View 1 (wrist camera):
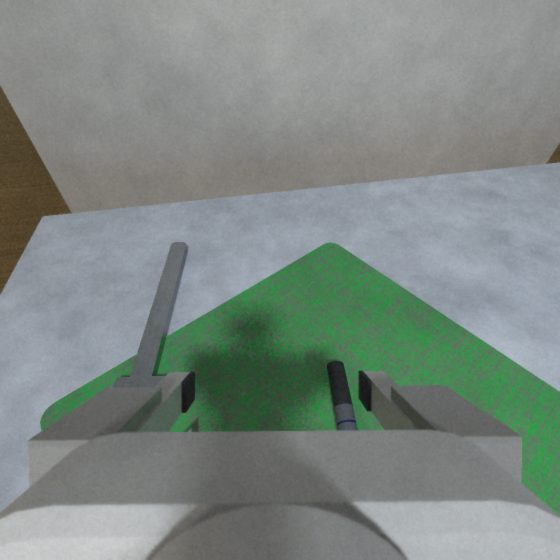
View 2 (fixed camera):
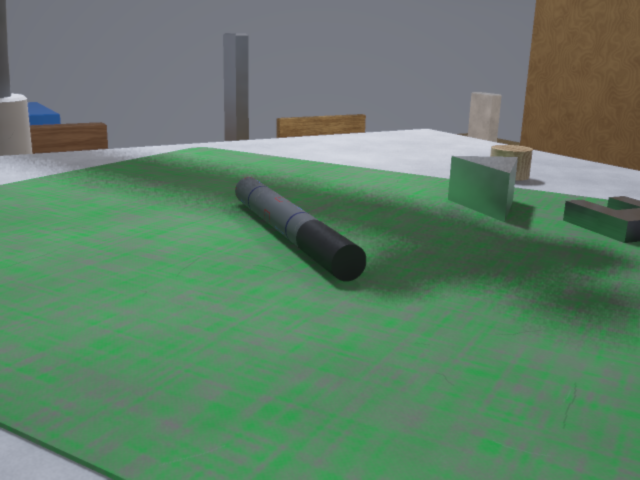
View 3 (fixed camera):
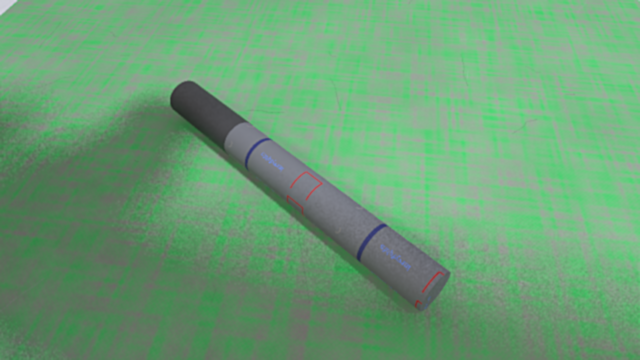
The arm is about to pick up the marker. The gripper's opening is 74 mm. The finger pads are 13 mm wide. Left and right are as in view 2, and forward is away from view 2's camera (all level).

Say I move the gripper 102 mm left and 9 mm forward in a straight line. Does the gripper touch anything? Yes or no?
No
